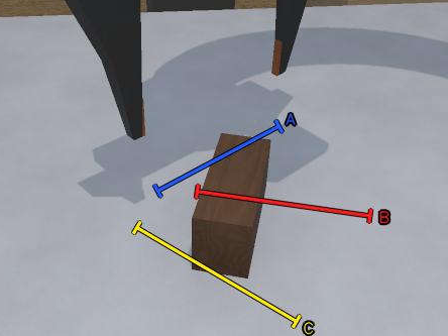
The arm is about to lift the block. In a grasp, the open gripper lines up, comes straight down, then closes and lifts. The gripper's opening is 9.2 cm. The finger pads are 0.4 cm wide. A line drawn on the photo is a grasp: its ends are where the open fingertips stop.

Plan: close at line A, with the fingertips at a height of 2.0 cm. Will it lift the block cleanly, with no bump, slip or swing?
No
